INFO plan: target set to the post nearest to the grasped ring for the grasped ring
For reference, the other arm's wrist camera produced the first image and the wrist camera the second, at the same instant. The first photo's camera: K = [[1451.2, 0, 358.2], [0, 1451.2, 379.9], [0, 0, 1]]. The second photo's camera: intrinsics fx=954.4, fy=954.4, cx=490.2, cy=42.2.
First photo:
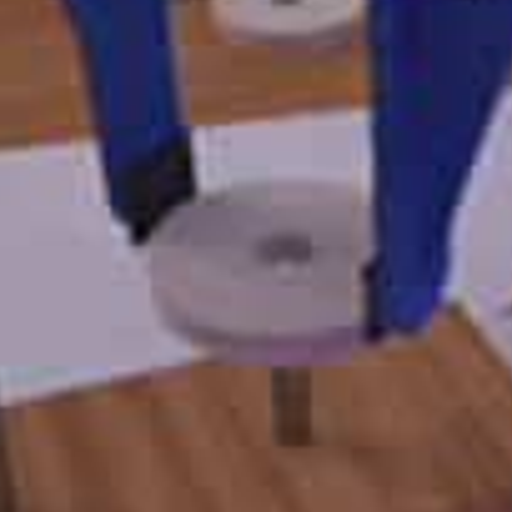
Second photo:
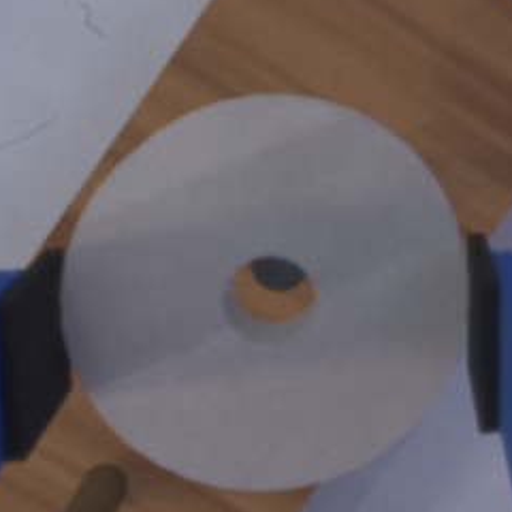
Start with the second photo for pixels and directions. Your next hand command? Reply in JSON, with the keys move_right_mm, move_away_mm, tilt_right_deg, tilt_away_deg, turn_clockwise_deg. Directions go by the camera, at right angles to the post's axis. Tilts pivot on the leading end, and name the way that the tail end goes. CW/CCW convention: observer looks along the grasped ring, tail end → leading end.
{"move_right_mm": -0.1, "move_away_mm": -0.4, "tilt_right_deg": 0, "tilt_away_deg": 0, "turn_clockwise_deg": 0}
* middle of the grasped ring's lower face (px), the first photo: (285, 282)
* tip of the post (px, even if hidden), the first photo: (287, 305)
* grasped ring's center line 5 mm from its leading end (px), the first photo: (284, 255)
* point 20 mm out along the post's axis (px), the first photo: (283, 197)
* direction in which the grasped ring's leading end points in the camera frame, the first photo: [0.00, 0.77, 0.64]
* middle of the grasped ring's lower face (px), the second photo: (275, 281)
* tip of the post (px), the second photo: (280, 264)
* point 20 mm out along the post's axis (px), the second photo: (258, 330)
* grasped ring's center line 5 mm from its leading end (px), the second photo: (270, 297)
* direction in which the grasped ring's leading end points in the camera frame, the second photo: [-0.12, -0.10, 0.99]
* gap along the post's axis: 4.7 mm
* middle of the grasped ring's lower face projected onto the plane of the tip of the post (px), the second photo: (280, 267)
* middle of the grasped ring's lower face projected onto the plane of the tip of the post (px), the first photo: (286, 306)
